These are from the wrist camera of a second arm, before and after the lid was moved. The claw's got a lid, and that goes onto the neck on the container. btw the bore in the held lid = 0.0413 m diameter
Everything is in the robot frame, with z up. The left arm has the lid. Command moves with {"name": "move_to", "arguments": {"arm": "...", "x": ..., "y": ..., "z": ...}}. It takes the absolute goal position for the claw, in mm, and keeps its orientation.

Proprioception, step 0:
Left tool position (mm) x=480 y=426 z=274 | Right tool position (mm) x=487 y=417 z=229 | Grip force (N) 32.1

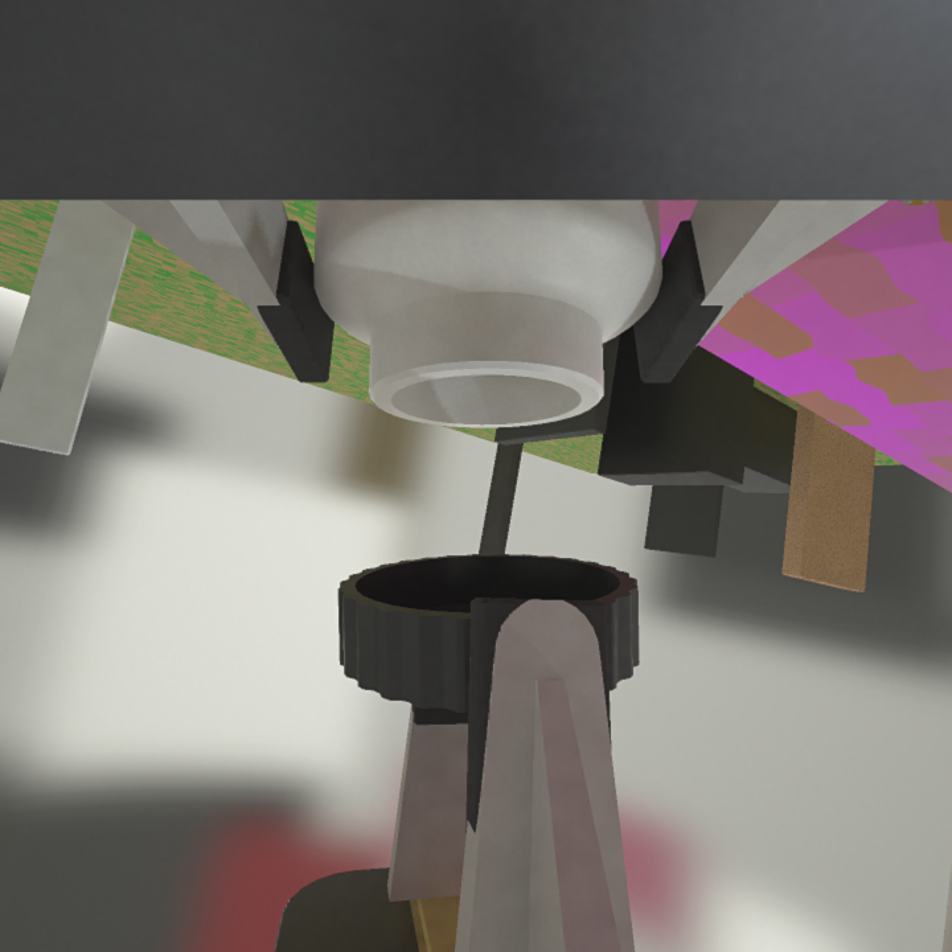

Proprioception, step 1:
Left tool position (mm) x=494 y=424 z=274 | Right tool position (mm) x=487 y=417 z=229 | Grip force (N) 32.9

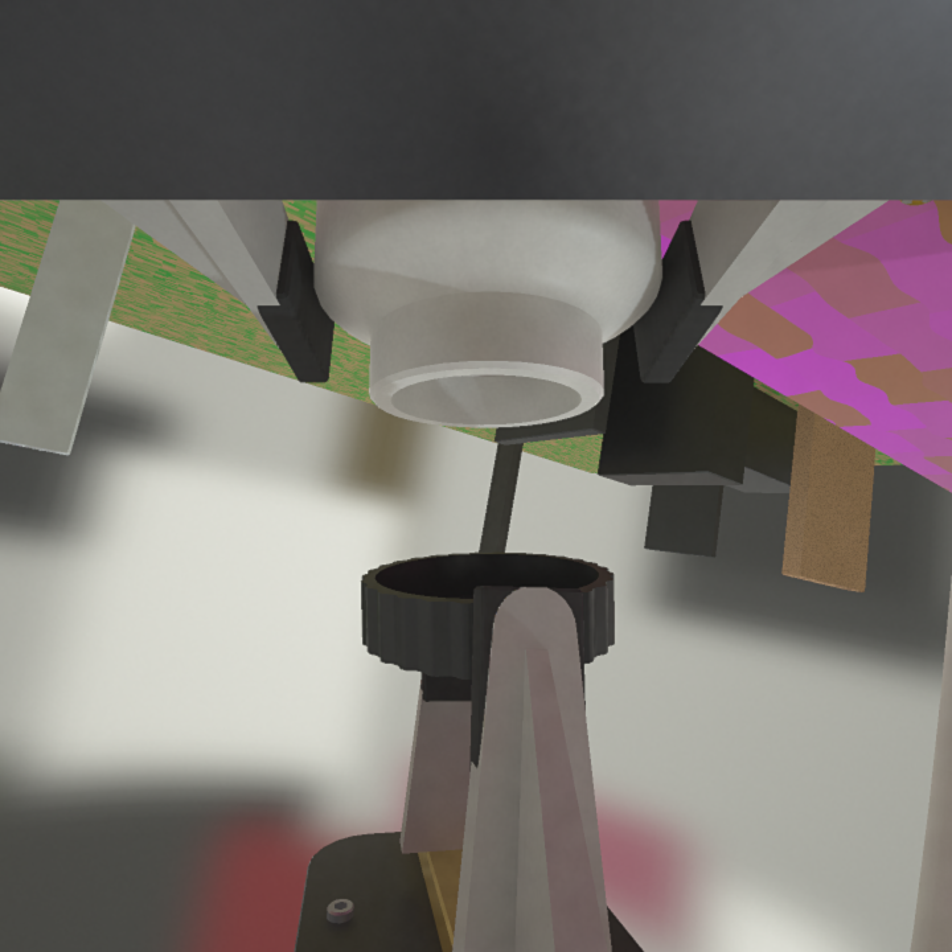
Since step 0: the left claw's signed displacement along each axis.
x=14 y=-2 z=0
